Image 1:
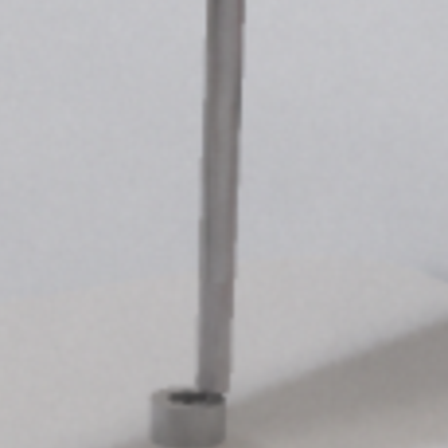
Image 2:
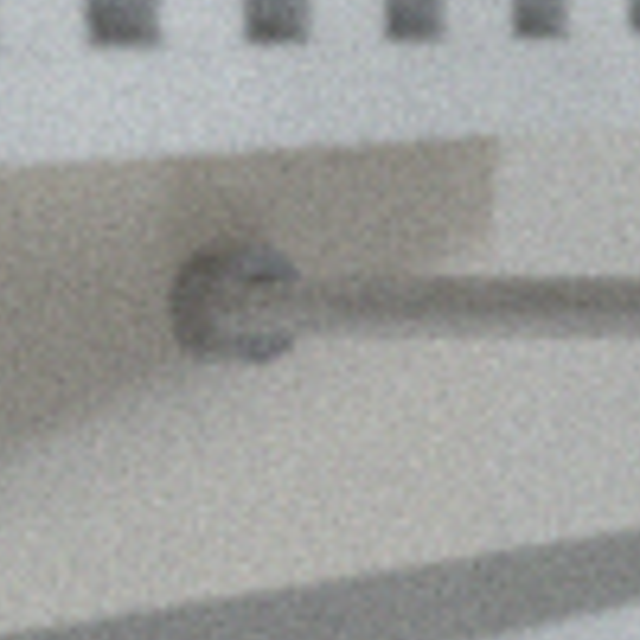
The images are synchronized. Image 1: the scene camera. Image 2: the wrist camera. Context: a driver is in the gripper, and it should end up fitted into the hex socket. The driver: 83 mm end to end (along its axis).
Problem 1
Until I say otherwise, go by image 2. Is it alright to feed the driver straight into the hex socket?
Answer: Not yet. Swing the driver's rear end 2 degrees farther from the camera, pivoting on its tip. Turn it 6 degrees clockwise, as seen from its rear end. Move the driver 3 mm farther from the camera. Then push it straight in.
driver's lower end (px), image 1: (212, 389)
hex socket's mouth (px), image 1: (187, 397)
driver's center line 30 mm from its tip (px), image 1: (224, 47)
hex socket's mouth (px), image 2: (261, 305)
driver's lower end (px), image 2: (226, 307)
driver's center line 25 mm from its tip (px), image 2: (564, 306)
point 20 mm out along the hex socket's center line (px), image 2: (537, 303)
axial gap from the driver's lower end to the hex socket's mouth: 0 mm
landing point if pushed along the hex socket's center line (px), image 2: (223, 307)
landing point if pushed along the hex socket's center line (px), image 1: (212, 392)
